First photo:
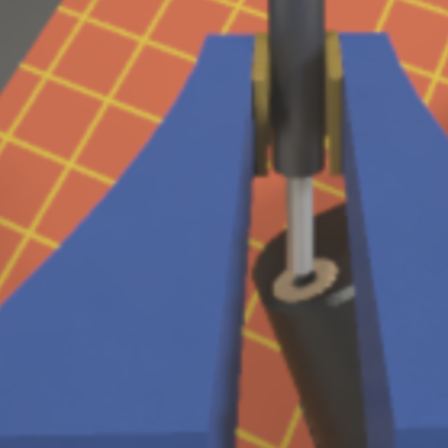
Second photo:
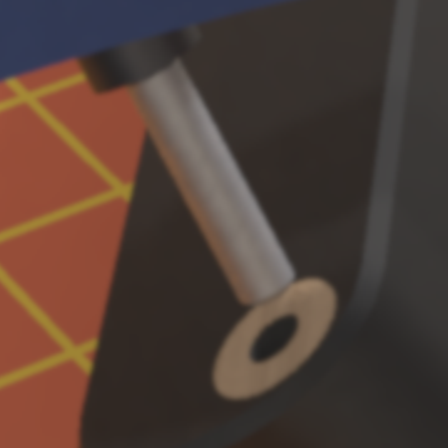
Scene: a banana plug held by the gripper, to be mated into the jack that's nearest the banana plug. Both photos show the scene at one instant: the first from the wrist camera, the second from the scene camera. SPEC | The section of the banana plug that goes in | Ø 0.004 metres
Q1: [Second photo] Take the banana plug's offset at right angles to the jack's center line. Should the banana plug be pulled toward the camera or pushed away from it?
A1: pushed

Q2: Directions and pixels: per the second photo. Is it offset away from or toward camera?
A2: Toward

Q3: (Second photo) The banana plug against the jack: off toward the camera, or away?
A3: toward the camera

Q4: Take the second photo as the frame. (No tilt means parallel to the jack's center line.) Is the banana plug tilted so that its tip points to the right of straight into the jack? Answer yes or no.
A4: no

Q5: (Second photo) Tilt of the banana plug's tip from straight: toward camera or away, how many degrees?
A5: Toward, 11°

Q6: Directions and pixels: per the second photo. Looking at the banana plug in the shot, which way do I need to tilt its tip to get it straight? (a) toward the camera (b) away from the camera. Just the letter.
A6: b

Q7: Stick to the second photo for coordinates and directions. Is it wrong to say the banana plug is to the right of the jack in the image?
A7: No
